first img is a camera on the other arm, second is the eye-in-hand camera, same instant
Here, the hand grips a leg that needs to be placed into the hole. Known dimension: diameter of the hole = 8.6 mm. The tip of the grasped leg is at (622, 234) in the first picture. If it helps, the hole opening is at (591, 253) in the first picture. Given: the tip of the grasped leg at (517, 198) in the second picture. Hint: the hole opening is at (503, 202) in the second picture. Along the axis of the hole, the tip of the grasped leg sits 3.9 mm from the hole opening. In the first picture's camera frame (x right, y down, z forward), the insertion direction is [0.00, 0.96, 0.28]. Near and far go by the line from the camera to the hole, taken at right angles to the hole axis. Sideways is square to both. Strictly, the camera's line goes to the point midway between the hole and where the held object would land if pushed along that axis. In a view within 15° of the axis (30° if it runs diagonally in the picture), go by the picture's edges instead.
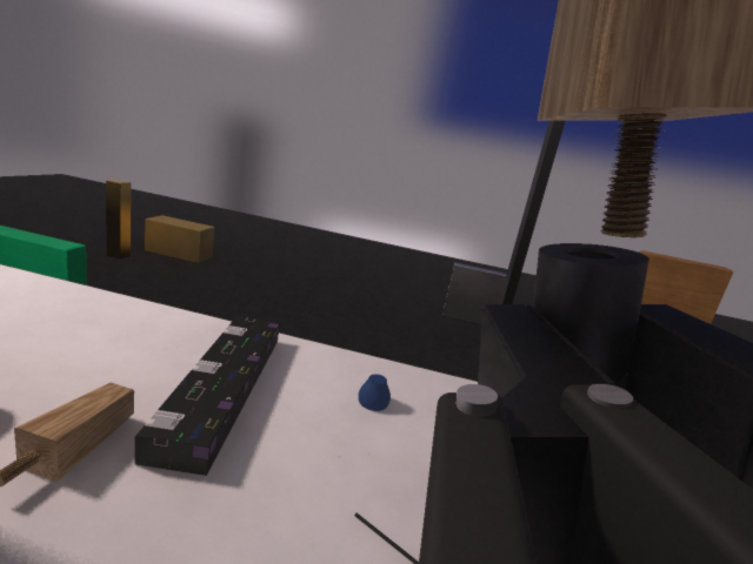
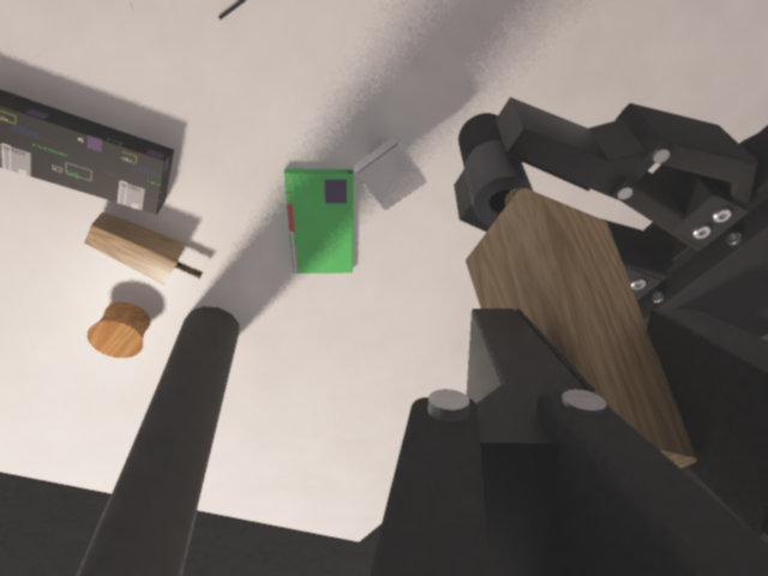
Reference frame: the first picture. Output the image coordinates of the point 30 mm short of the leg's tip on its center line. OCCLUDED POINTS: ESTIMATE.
(650, 60)
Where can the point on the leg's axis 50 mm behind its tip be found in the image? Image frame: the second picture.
(562, 325)
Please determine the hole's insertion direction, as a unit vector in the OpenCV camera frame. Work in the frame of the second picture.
[0.00, -0.72, 0.69]
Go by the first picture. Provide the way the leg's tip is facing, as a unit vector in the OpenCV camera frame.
[0.00, 0.96, 0.28]
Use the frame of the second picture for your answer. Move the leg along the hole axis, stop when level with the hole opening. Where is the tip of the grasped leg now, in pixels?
(515, 191)
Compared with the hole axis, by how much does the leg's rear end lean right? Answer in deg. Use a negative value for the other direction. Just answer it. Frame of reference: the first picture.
0
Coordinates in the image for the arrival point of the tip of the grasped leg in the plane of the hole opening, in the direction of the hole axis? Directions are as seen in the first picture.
(619, 254)
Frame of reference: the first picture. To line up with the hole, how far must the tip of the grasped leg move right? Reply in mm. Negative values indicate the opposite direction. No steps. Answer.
-4.8
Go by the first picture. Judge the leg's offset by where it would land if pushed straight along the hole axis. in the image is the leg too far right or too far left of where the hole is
too far right
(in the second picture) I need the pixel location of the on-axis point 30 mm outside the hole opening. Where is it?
(523, 267)
